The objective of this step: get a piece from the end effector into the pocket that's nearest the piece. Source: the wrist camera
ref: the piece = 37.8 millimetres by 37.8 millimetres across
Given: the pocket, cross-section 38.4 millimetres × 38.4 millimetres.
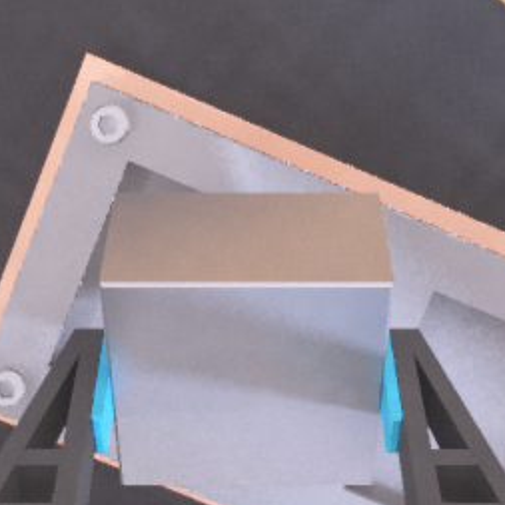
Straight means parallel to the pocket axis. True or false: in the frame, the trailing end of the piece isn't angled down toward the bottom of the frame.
False
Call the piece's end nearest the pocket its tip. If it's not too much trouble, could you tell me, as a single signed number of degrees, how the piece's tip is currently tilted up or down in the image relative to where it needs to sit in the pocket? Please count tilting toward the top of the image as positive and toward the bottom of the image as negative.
+28.1°
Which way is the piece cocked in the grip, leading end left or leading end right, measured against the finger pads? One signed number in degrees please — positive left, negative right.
0.0
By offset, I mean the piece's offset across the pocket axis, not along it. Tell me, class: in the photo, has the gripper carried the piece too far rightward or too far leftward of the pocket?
It has carried it too far rightward.
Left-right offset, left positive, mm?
-10 mm
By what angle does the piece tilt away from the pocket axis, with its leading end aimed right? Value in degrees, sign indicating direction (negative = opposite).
-1.3
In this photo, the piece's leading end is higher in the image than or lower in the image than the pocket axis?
higher
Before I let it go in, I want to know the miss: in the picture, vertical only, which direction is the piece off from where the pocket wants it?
Up
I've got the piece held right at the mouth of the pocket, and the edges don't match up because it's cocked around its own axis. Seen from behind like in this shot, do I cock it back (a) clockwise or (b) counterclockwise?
a
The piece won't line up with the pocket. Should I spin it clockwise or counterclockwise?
Spin it 22.5° clockwise.
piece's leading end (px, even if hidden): (246, 295)
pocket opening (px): (191, 309)
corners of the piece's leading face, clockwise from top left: (118, 193), (374, 193), (358, 384), (135, 384)
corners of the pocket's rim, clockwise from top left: (128, 160), (339, 250), (251, 451), (46, 367)
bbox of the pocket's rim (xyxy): [46, 160, 339, 451]
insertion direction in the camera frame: [0.03, -0.20, 0.98]
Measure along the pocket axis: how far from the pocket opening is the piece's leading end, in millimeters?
Unclear when looking along the axis: about 14 to 34 mm. A side view would help.
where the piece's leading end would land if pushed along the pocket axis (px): (249, 279)
